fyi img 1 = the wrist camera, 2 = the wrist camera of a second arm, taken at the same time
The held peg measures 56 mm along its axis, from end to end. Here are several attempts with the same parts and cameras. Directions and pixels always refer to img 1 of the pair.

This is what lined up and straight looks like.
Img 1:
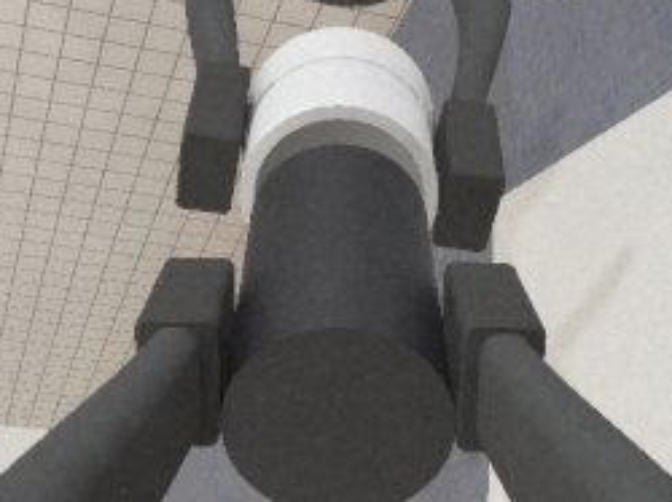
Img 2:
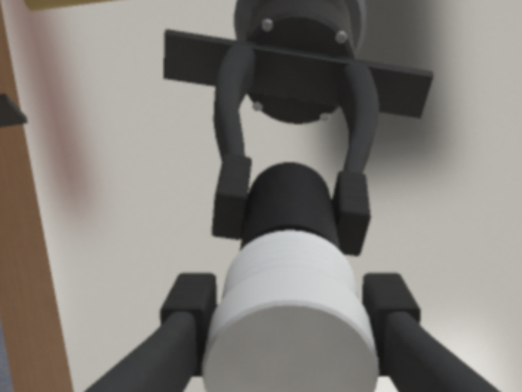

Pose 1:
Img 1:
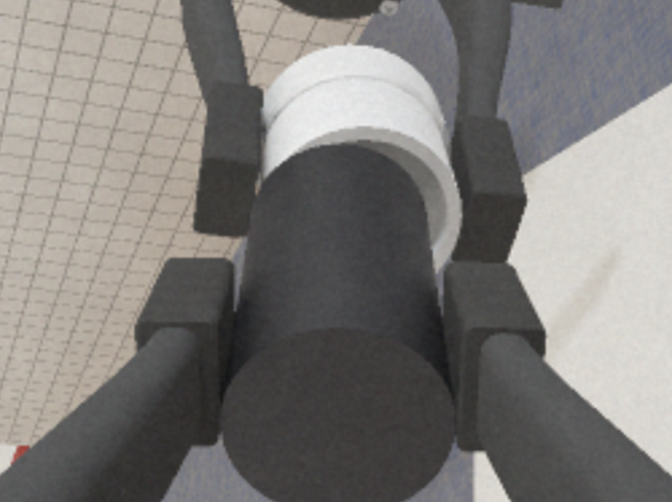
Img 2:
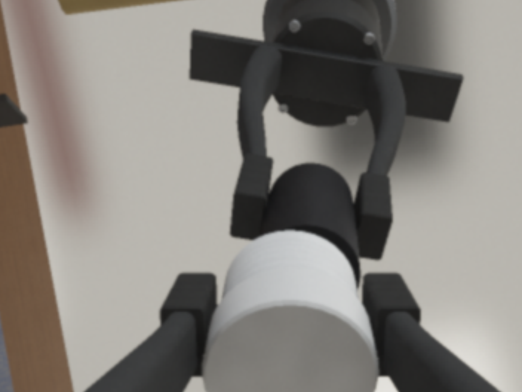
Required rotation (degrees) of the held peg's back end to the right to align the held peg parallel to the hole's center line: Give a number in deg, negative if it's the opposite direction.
3
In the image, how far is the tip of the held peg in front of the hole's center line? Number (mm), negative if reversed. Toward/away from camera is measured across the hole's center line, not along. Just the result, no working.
2.8
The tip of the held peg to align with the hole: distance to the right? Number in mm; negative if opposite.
4.0
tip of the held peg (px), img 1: (338, 225)
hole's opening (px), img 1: (361, 219)
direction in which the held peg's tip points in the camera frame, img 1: [0.03, -0.48, 0.88]

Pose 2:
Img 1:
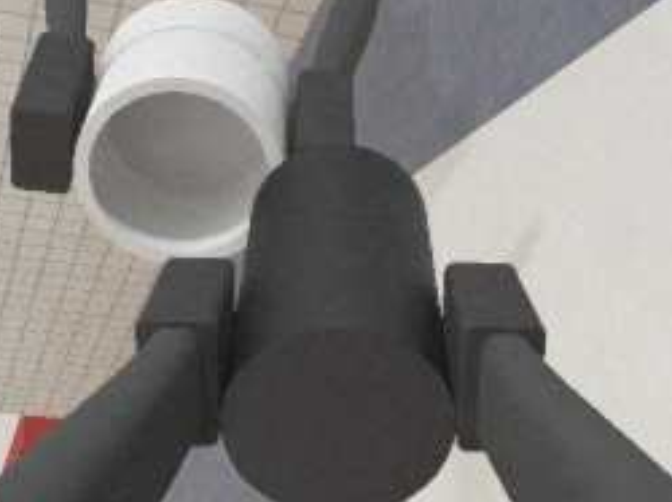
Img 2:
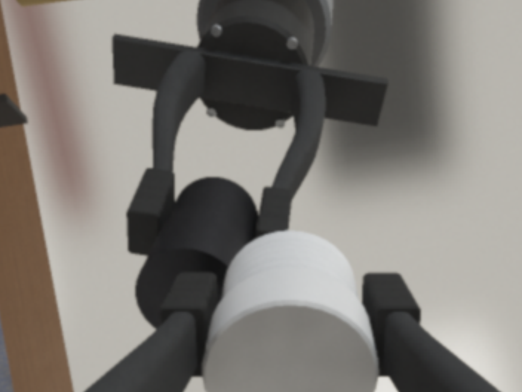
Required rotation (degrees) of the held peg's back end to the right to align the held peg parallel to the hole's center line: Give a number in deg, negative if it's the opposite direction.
2
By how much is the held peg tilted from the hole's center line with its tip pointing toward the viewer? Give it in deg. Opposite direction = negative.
-1
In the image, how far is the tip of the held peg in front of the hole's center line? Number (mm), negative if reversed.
-5.9
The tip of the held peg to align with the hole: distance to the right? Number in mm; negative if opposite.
-27.6
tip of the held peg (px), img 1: (338, 225)
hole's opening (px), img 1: (178, 175)
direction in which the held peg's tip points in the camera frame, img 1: [0.03, -0.48, 0.88]

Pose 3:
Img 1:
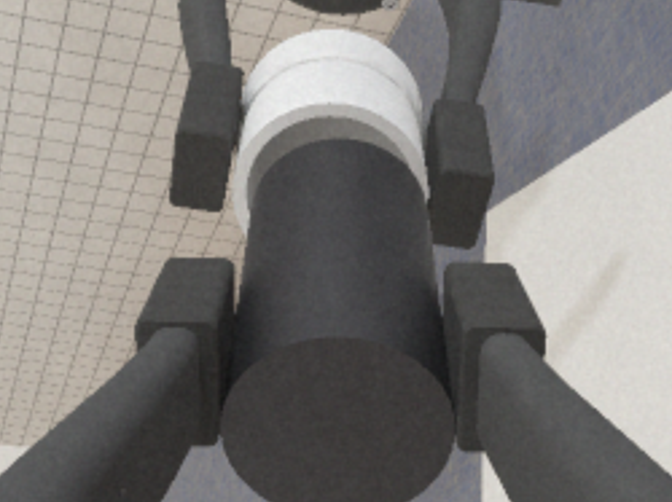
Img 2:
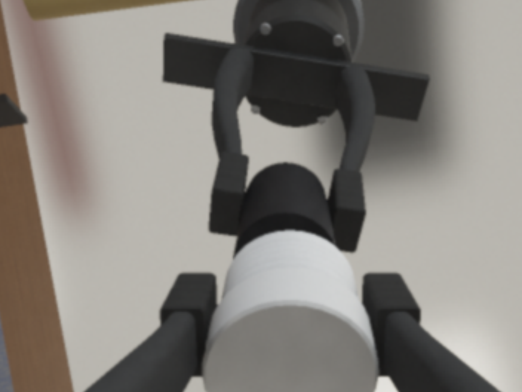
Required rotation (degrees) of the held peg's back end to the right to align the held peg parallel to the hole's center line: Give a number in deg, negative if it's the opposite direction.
0
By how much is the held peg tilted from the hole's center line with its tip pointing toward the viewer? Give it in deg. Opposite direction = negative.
3
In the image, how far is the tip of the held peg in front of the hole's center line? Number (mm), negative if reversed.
1.8
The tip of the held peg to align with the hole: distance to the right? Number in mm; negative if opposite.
-1.6
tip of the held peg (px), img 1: (339, 218)
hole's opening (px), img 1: (330, 195)
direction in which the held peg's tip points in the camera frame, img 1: [0.03, -0.51, 0.86]

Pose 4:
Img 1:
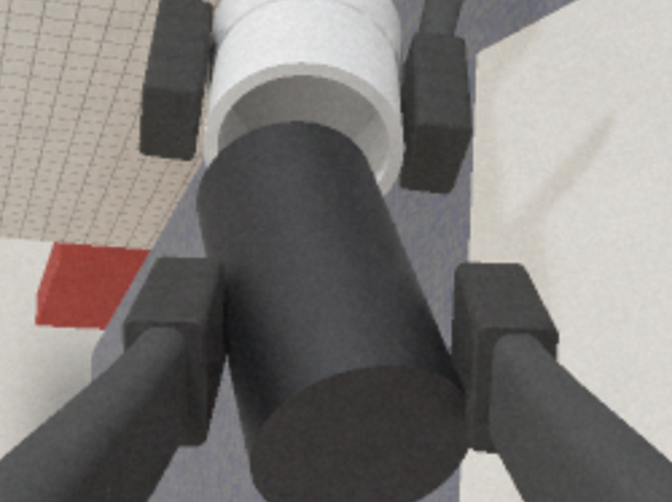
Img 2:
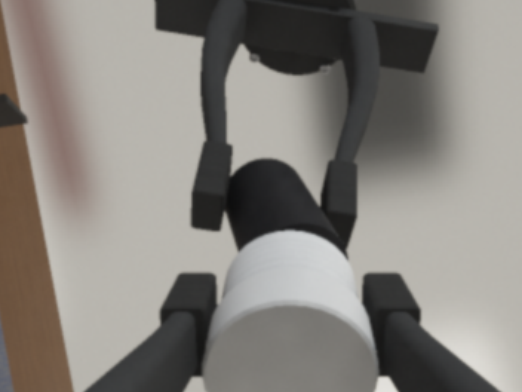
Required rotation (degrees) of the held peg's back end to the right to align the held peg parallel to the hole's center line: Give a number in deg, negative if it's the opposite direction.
-12
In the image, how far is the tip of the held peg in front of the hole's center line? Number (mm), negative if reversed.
-0.5
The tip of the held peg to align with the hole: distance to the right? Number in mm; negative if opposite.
2.7
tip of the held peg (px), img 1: (285, 197)
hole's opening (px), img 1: (303, 150)
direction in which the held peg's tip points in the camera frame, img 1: [-0.19, -0.62, 0.76]
